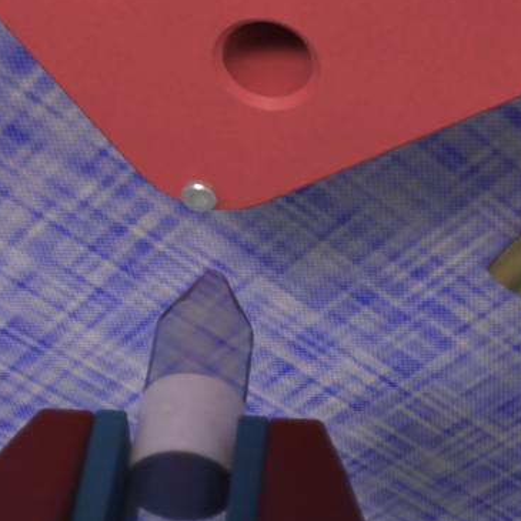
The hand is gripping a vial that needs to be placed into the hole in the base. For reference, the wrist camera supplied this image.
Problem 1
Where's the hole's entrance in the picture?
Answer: (266, 65)
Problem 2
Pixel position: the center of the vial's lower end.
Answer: (214, 278)
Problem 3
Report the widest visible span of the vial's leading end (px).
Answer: 24
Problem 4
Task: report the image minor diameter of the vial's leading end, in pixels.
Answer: 17
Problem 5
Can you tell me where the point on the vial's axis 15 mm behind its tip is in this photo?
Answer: (196, 388)
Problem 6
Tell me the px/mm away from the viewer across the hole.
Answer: 7.2
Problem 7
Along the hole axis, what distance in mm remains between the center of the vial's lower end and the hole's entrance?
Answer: 34.8 mm
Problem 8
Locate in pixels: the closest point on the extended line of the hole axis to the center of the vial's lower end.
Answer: (216, 274)
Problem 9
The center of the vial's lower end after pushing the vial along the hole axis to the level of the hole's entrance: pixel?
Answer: (264, 69)
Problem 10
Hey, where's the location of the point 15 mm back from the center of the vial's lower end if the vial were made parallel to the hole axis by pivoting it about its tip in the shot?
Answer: (186, 393)
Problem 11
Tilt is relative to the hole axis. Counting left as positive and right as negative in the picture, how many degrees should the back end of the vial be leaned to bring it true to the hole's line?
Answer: 3°
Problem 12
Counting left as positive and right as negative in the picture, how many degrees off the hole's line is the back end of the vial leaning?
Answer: -3°
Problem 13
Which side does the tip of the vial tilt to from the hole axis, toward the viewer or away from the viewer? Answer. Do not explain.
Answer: away
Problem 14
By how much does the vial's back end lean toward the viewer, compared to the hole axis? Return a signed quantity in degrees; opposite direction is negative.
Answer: 4
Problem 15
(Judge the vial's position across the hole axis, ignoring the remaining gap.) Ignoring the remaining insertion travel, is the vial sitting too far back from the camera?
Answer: Yes.
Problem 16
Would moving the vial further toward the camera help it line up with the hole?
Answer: Yes
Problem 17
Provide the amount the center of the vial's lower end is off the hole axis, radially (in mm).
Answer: 0.7
